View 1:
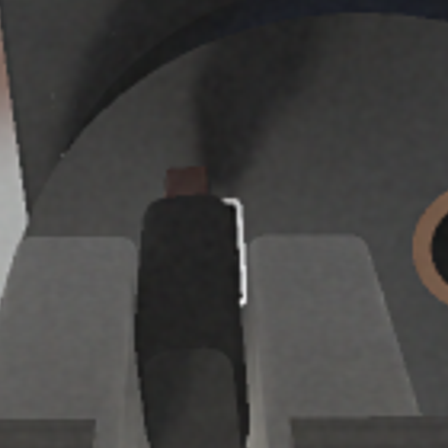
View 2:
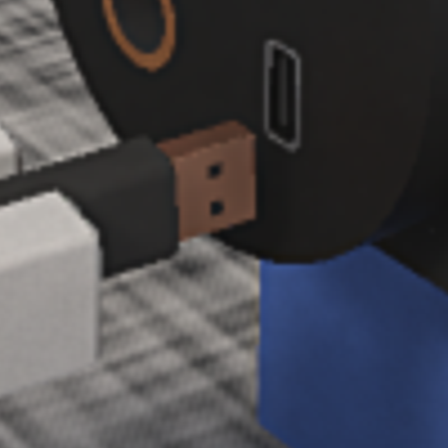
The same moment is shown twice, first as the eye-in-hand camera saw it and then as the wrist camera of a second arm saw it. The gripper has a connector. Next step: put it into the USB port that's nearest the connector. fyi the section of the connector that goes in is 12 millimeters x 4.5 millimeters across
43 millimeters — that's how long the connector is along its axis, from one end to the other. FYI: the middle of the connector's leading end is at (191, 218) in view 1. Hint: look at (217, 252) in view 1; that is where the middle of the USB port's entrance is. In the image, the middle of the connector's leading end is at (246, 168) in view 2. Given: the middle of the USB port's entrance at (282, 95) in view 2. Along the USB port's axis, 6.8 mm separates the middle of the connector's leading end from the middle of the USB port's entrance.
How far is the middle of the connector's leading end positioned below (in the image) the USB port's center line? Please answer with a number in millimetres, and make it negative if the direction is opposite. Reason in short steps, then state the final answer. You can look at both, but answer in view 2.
Tip at (246, 168), USB port at (282, 95)
Gap along the axis ≈ 6.8 mm
Pushed straight in, it lands at (289, 152)
Its miss has a component of 55.5 px toward the bottom of the picture
Scale that way ≈ 8.02 px/mm
Offset = 55.5 / 8.02 = 6.9 mm
=> 6.9
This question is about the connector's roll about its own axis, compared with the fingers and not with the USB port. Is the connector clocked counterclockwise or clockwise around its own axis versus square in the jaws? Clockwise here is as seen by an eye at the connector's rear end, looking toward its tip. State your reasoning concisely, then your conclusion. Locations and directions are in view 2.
Across its tip, its midline runs from (245, 126) to (248, 210)
Square in the fingers, that would run from (247, 128) to (245, 208)
So it's rolled about 5° counterclockwise
=> Counterclockwise
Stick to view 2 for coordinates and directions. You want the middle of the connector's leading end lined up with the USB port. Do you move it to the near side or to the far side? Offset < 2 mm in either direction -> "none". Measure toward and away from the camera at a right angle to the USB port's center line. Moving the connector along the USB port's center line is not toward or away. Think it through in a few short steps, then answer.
View 2: tip at (246, 168), USB port at (282, 95)
View 1: tip at (191, 218), USB port at (217, 252)
Let g be the gap along the axis, d the offset away from view 2's camera, and s the offset downward in view 2
s ≈ 6.9 mm
In view 2 it looks 7.3 mm out along the axis: 0.83 g + 0.56 d - 0.01 s = 7.3
In view 1 it looks -3.0 mm out along the axis: 0.44 g - 0.72 d - 0.54 s = -3.0
Solving: g = 6.8 mm, d = 3.1 mm
=> Near side
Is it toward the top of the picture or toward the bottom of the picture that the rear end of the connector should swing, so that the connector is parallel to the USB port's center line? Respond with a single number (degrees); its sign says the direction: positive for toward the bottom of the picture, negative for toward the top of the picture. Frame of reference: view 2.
3
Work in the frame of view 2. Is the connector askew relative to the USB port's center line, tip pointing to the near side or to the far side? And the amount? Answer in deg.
Near side, 7 deg
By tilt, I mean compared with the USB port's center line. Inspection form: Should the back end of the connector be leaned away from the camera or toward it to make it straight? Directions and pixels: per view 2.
The back end should be leaned 7° toward the camera.
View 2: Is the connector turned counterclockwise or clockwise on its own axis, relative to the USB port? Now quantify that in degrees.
Counterclockwise, 1 deg
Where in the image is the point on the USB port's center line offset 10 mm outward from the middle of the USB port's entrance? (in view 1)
(207, 291)
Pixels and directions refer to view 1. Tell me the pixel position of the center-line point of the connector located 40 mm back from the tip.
(192, 396)
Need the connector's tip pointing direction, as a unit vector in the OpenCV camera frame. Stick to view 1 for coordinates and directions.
[-0.02, -0.37, 0.93]
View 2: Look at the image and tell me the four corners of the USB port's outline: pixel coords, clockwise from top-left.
(270, 42), (296, 57), (294, 147), (269, 131)
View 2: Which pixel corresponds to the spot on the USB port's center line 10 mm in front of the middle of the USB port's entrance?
(218, 118)
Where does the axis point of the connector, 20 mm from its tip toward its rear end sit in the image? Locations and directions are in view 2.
(103, 214)
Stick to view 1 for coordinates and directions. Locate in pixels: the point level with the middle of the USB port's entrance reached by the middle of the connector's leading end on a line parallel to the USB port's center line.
(199, 194)
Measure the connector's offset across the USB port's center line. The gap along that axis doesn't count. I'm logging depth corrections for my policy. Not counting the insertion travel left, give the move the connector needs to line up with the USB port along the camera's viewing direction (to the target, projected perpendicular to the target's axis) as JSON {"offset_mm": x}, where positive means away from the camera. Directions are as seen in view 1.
{"offset_mm": 6.5}
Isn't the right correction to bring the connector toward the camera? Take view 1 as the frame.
No
